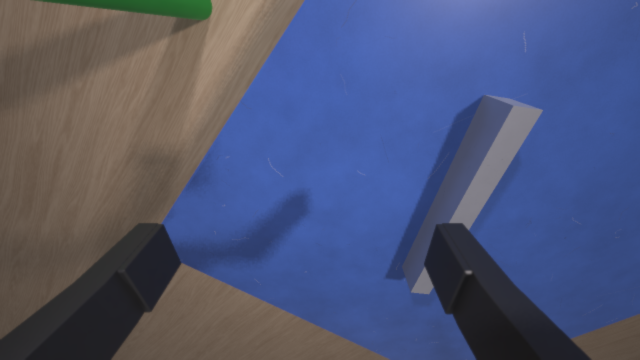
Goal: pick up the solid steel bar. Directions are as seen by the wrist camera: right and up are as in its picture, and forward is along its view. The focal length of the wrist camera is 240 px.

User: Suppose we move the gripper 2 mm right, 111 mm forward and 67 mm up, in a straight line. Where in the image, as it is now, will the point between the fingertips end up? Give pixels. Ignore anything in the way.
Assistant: (312, 133)

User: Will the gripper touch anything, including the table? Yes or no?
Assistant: Yes

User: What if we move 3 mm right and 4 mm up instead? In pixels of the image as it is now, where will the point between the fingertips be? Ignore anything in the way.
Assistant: (308, 234)

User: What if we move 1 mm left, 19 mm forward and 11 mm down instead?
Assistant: (301, 256)

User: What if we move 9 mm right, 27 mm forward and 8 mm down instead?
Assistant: (321, 246)

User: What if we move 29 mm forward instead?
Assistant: (304, 229)

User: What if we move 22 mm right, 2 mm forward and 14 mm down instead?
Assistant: (353, 276)

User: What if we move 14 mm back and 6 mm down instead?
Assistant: (296, 271)

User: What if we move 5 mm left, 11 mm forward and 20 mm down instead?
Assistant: (290, 281)

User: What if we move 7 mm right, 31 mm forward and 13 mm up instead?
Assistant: (317, 204)
